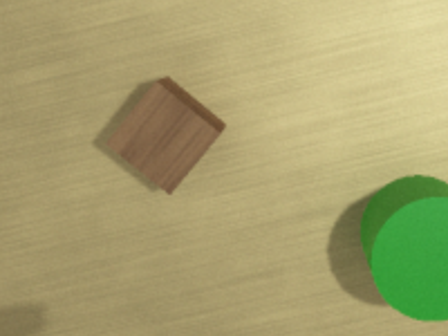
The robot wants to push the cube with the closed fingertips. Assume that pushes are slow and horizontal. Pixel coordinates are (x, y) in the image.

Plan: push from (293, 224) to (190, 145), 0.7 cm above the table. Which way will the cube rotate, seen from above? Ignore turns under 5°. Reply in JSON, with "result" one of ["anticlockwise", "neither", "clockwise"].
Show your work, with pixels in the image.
In the image, it goes mostly left.
The center of mass is at (168, 133).
The push's line passes through the center of mass.
Pushing left, through the center of mass, slides it with almost no turn.
Answer: {"result": "neither"}
